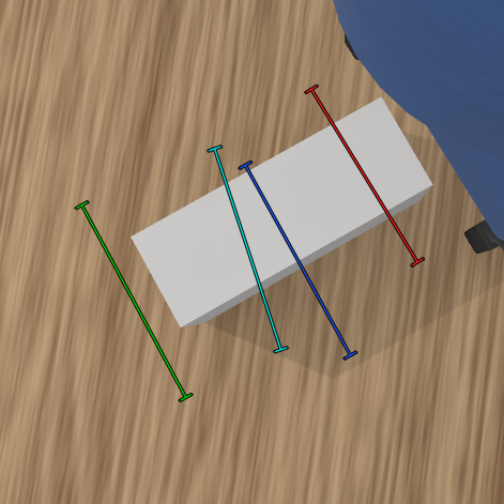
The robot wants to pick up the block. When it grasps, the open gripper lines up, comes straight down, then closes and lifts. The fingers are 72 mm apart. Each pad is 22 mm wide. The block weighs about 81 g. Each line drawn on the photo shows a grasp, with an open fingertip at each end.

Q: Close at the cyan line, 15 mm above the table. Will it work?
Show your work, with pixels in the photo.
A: Open fingertips: (214, 148) and (280, 349)
Way in: clear.
The fingers overlap it by 16 mm from their tips.
Width at the pads: 36 mm
Once gripped, the pads press on it head-on.
Weight: about 81 g
Center of mass: (287, 217), 16 mm horizontally from the middle of where it's gripped
The pads can hold that.
Answer: Yes.
